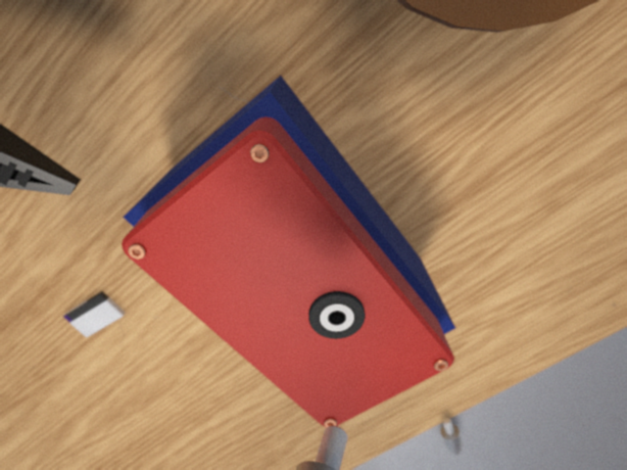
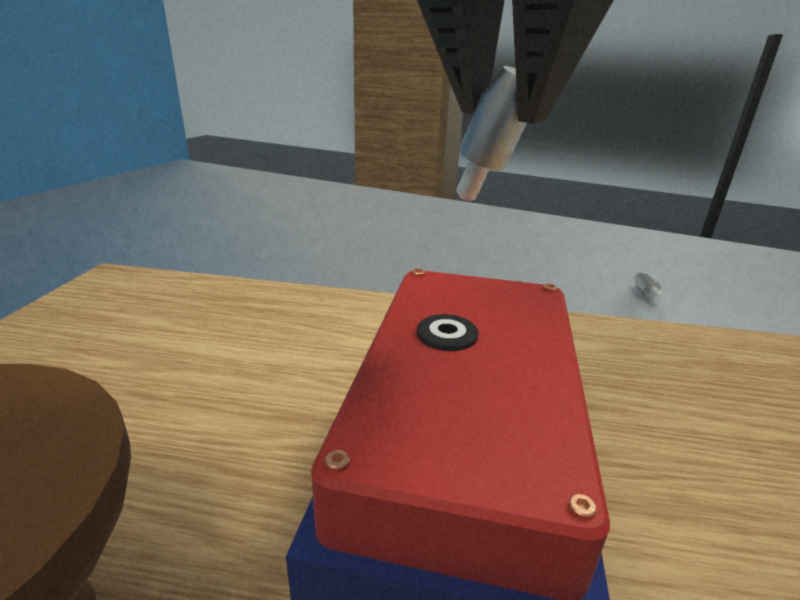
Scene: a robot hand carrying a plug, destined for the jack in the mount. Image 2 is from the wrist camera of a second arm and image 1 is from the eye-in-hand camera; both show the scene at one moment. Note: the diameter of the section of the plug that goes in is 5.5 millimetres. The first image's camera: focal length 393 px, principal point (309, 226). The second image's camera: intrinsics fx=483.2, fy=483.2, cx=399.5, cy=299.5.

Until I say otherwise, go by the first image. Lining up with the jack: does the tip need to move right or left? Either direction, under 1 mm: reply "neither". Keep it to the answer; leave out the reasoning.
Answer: right
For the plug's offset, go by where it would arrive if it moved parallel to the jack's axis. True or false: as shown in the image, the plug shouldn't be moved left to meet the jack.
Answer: True
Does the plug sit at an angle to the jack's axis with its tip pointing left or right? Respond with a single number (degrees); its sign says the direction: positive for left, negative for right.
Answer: -19
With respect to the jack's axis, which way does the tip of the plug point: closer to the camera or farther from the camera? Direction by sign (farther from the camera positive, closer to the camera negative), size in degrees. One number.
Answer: -4
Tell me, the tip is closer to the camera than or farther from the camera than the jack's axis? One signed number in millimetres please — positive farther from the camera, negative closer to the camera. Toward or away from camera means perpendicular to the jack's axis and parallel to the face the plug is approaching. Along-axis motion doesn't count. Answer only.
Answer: -2
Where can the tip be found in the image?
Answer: (337, 430)
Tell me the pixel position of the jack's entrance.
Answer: (336, 318)
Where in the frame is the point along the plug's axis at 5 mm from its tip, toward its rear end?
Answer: (331, 451)
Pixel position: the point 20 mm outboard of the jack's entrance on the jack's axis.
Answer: (341, 364)
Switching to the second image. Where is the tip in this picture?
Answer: (464, 196)
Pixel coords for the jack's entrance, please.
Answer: (447, 328)
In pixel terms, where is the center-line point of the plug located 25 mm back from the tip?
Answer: (507, 101)
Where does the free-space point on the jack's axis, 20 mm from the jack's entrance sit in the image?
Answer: (453, 268)
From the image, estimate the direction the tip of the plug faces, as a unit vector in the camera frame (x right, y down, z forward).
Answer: [-0.31, 0.74, 0.60]
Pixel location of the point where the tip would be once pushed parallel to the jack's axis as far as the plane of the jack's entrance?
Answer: (451, 333)
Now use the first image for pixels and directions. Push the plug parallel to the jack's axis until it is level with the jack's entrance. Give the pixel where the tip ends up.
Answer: (328, 315)
